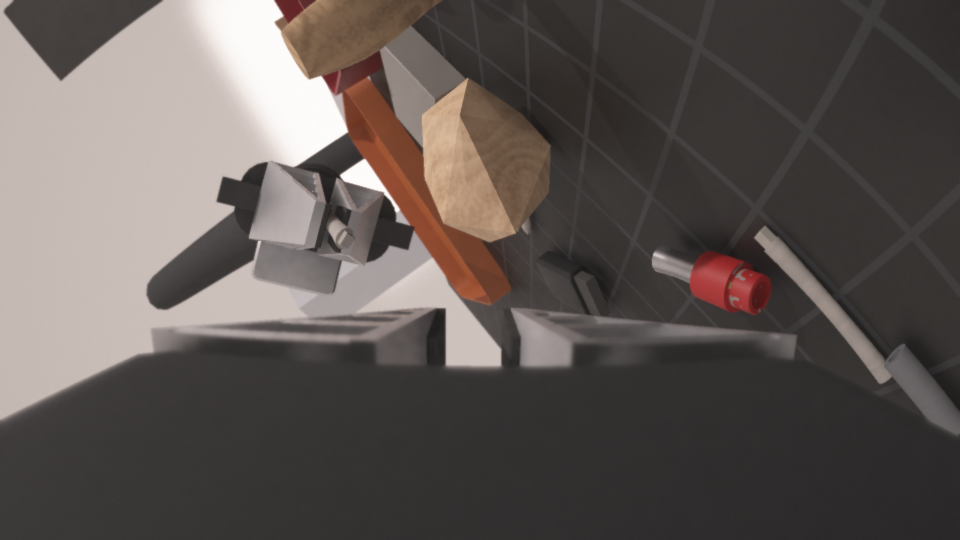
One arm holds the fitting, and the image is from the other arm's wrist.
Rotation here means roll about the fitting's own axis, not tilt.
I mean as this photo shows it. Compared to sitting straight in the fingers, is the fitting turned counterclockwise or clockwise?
clockwise
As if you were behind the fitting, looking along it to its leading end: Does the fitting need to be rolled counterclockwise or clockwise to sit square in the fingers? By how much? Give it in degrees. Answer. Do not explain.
clockwise, 17°
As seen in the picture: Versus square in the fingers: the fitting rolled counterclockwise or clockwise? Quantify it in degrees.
clockwise, 17°
